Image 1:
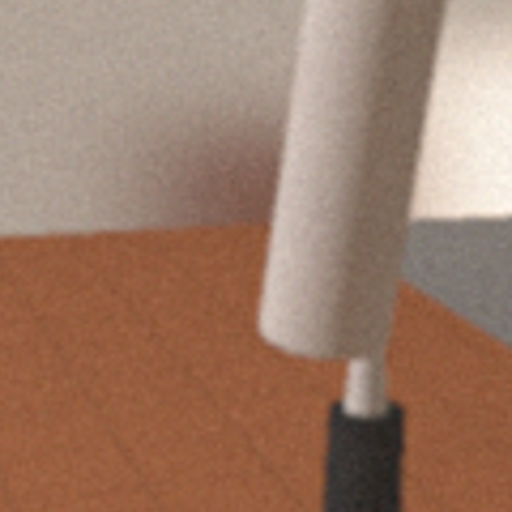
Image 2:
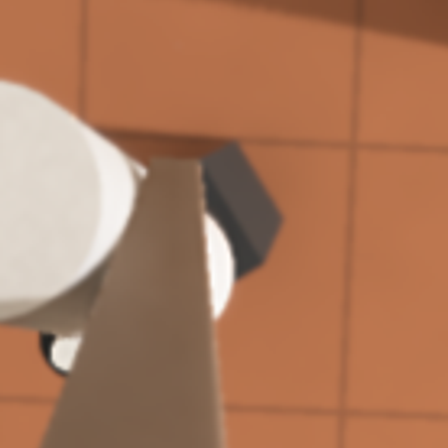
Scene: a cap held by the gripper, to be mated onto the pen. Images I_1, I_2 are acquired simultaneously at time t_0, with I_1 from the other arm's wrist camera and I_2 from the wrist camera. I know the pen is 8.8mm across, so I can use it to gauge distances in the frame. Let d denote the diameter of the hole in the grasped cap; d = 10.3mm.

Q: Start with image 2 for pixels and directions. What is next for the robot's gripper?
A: Tilt the cap's tail end 3° right and 10° down in the image, pivoting on its leading end. Shift the cap 8 mm left and 7 mm down in the image. Then push it straight on.
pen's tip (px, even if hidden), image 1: (368, 322)
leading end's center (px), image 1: (323, 334)
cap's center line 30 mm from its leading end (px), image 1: (371, 34)
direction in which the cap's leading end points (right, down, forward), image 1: [-0.18, 0.94, 0.29]
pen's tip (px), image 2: (67, 354)
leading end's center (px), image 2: (156, 272)
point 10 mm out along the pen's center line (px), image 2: (47, 373)
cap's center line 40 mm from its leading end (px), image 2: (45, 226)
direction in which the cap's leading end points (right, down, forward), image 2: [0.03, 0.05, 1.00]
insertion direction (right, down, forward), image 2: [-0.03, -0.12, 0.99]
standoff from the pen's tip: 1 mm
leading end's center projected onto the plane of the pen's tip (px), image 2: (158, 270)
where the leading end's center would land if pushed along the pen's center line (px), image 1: (323, 346)
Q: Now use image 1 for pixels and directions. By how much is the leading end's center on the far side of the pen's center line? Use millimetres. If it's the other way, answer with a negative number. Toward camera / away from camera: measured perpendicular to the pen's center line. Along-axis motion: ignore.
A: -9
